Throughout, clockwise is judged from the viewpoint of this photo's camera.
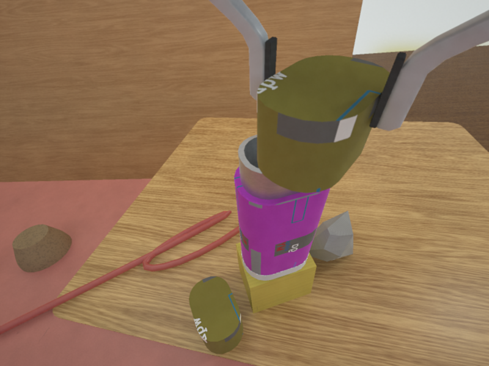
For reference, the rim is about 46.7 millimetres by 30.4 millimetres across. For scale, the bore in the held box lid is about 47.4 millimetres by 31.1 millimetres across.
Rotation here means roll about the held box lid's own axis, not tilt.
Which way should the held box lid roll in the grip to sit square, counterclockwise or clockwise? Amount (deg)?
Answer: Counterclockwise, 11 degrees
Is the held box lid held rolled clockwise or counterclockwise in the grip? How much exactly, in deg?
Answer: Clockwise, 11 degrees
